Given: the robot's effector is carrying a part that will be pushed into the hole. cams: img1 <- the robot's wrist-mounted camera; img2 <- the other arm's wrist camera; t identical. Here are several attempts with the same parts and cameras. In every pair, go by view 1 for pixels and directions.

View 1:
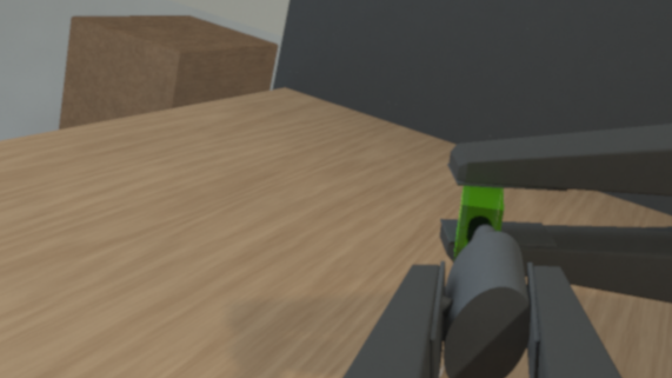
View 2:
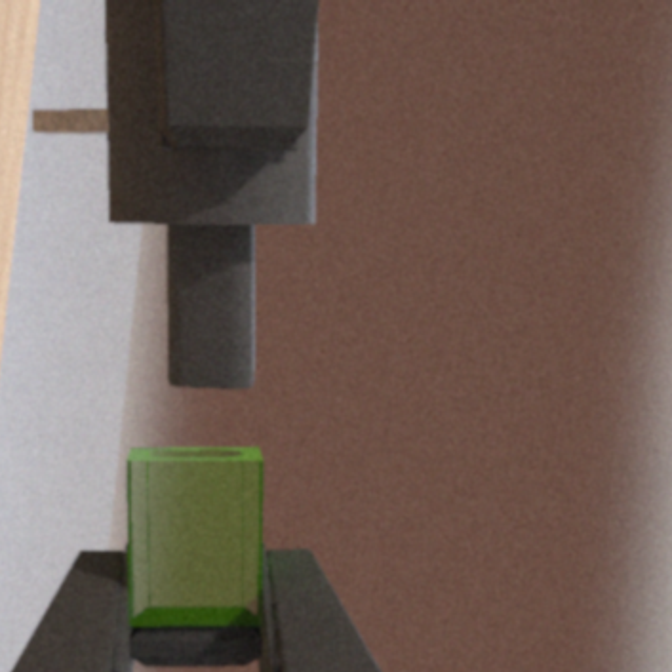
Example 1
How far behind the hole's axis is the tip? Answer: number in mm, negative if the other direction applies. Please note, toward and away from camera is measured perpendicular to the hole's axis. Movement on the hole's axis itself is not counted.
-1.8

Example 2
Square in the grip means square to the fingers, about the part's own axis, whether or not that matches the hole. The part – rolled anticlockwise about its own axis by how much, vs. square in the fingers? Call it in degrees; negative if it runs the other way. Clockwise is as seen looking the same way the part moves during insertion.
-21.1
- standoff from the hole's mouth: 7.7 mm

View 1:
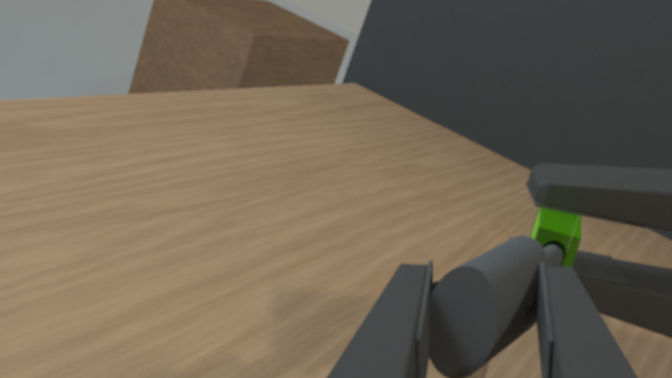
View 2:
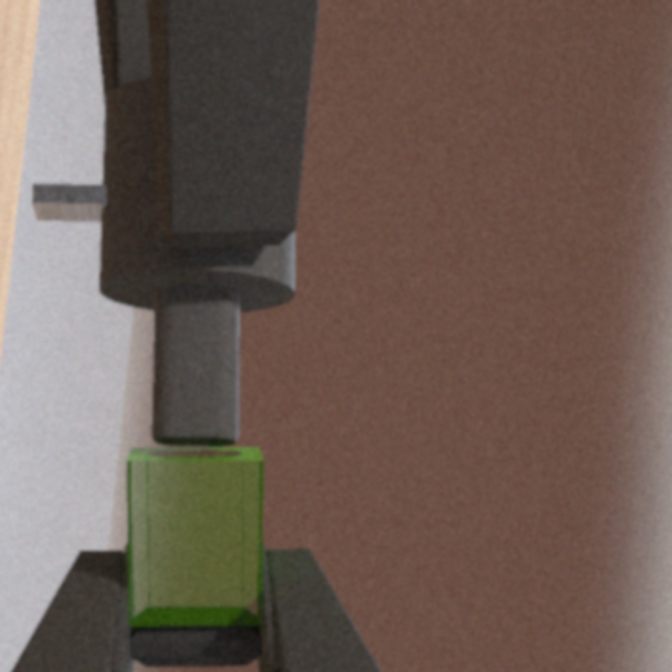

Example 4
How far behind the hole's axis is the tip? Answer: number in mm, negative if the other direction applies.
0.0

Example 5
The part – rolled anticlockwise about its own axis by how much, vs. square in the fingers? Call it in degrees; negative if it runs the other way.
-15.3
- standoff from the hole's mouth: 1.3 mm
